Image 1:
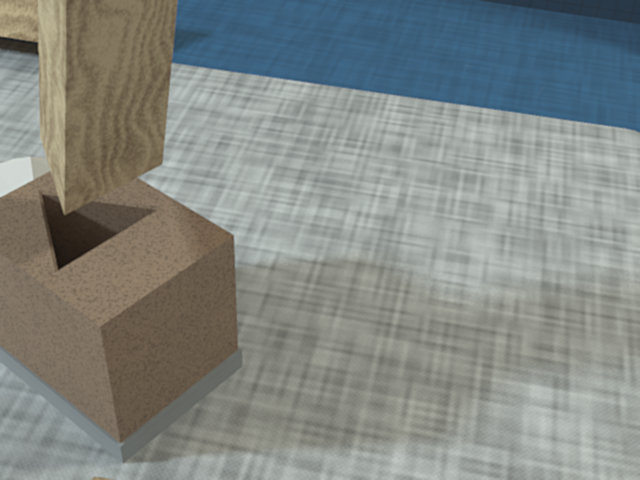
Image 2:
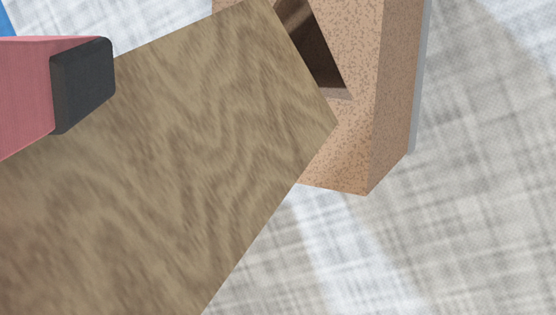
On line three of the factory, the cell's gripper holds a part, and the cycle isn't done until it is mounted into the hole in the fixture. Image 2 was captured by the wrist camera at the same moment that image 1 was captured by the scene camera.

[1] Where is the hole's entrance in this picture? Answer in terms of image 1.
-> (85, 221)

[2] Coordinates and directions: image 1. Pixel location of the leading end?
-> (89, 173)

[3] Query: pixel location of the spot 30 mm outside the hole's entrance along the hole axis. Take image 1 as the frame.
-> (73, 148)

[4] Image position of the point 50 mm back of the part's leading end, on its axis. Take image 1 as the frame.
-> (93, 36)

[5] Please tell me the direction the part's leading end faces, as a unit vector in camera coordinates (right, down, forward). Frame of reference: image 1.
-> [-0.18, 0.76, 0.63]

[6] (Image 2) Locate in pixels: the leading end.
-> (268, 76)

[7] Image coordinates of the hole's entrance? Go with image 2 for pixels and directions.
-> (290, 54)

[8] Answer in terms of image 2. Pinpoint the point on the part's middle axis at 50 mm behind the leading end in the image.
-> (194, 136)

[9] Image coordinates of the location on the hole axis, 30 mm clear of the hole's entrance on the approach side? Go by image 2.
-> (248, 67)

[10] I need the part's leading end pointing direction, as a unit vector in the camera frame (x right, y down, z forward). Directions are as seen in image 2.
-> [0.32, -0.38, 0.87]

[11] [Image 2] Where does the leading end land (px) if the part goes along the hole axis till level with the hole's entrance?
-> (296, 66)

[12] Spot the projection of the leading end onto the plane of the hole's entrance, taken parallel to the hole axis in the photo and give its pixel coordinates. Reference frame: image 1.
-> (97, 222)

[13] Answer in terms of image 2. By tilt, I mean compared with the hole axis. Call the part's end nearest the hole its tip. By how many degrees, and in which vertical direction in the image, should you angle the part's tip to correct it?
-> 8° down

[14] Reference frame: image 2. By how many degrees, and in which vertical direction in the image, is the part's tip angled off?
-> 8° up

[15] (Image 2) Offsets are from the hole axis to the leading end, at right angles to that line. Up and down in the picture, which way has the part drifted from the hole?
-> Down

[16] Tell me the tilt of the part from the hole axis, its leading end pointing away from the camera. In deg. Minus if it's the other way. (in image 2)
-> +3

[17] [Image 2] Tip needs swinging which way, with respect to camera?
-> Toward the camera.

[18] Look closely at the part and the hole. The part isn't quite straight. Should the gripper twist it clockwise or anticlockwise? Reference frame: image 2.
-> clockwise

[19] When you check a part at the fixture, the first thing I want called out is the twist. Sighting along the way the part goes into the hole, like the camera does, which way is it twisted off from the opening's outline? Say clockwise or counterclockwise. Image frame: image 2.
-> counterclockwise
